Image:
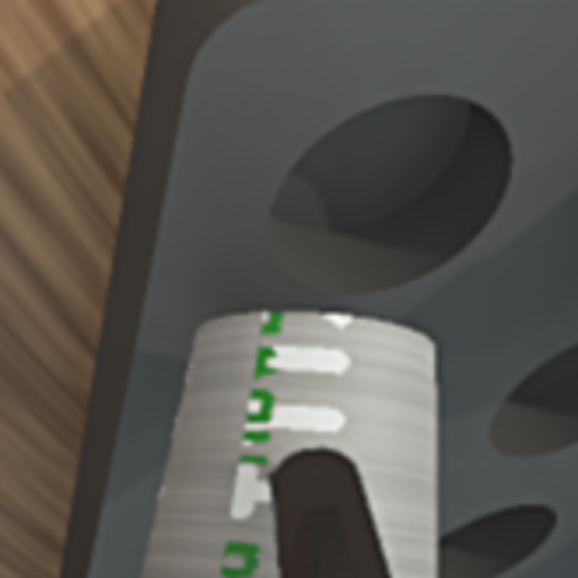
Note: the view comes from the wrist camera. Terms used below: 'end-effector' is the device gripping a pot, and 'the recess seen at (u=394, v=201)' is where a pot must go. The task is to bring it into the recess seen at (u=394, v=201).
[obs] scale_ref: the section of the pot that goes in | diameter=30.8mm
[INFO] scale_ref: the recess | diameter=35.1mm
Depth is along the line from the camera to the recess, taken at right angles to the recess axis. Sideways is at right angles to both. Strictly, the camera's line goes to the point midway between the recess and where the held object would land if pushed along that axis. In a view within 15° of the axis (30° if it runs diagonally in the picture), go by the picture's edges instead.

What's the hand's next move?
Swing the pot's rear end 28° right and 19° closer to the camera, pivoting on its leading end. Shift the pot 17.7 mm right and 6.6 mm closer to the camera. Then guide it straight in.
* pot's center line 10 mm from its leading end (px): (307, 419)
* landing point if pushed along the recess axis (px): (290, 287)
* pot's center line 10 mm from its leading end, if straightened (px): (339, 403)
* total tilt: 33°
